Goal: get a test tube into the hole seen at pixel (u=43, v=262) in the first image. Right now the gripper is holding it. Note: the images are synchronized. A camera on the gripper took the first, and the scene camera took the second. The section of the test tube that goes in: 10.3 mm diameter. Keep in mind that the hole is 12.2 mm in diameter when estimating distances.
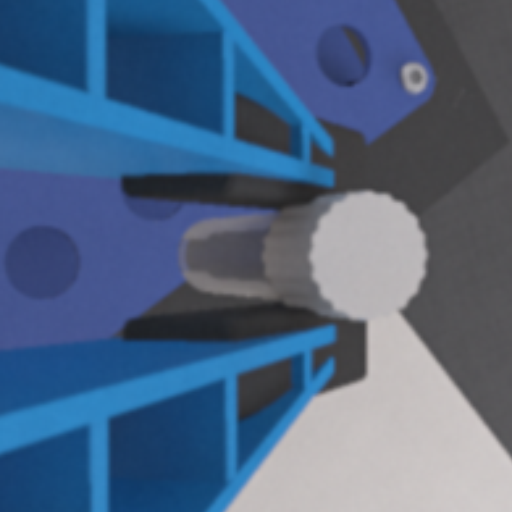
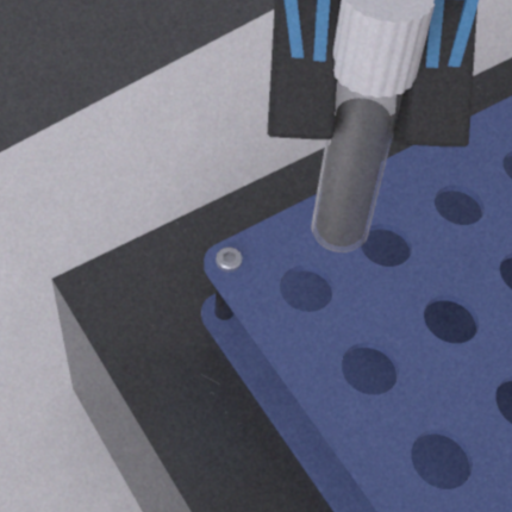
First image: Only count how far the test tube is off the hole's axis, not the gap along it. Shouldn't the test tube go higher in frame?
No
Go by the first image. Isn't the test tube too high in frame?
Yes
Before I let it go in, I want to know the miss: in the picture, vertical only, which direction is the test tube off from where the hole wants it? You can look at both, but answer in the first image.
Up
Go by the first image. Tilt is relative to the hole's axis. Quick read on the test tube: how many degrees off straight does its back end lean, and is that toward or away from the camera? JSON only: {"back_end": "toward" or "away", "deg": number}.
{"back_end": "toward", "deg": 5.5}
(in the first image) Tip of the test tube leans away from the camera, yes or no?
Yes
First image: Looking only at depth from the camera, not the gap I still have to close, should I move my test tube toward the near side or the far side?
Toward the near side.
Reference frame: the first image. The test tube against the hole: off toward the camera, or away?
away
